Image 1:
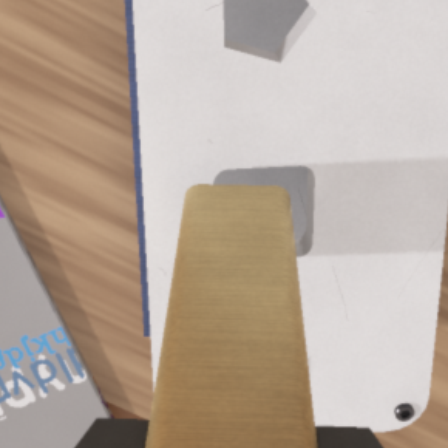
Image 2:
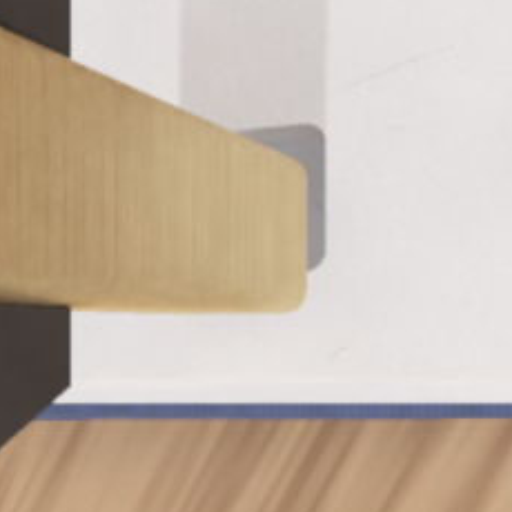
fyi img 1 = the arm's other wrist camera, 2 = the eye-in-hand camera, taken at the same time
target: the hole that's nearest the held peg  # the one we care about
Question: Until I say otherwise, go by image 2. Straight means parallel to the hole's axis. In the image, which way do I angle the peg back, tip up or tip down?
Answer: Tip down

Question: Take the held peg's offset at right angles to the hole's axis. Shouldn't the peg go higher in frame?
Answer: Yes

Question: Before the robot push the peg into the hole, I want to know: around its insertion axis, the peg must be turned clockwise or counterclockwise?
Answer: Counterclockwise

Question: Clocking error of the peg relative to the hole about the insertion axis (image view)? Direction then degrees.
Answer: CW 1.5 deg
